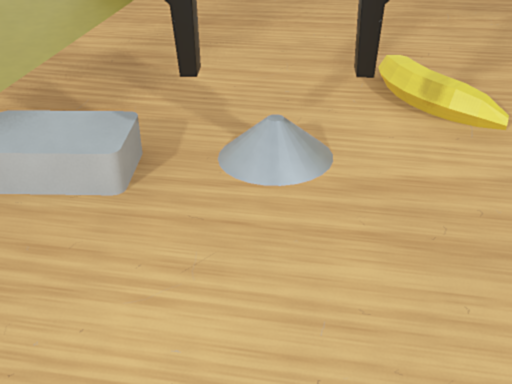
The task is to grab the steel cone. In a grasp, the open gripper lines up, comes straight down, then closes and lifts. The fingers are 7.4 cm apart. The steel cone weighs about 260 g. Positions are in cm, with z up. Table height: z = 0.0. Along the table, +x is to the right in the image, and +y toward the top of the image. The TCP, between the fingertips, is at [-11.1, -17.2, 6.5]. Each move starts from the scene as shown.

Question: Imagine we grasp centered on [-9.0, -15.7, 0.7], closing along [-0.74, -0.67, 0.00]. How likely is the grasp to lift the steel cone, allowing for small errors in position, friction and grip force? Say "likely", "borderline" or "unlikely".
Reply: unlikely

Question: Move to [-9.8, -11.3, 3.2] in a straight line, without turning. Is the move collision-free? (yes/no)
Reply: yes
